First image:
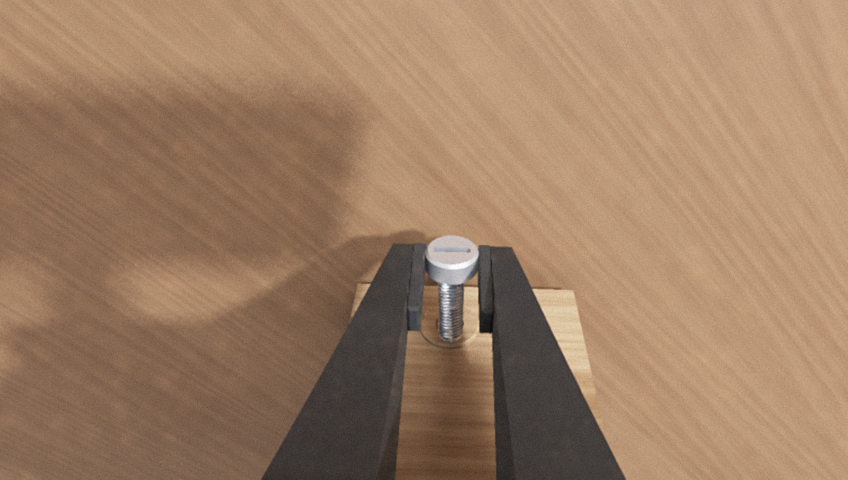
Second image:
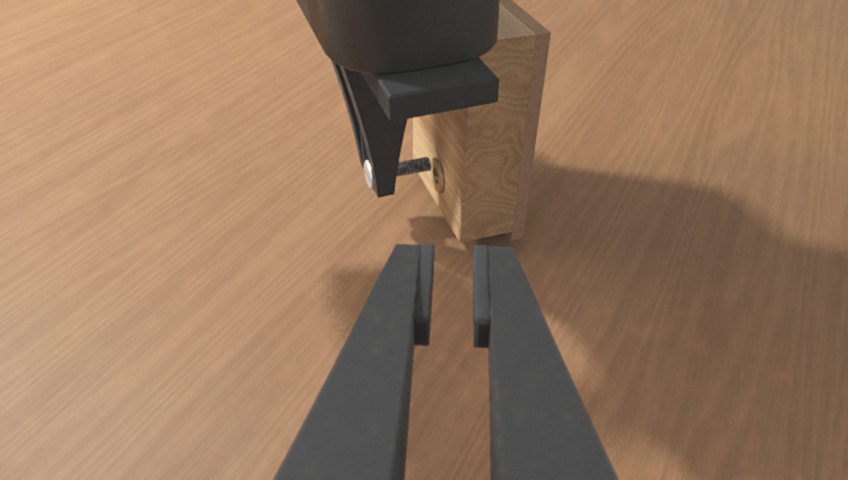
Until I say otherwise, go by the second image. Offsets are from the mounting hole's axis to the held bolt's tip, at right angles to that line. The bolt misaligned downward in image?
No
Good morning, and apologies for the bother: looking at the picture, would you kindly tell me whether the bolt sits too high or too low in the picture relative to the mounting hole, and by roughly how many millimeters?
Too high, by 4 mm
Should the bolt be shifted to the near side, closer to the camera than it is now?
No
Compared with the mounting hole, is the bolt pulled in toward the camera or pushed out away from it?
Pulled in
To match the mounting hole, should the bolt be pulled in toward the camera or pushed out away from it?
Pushed out
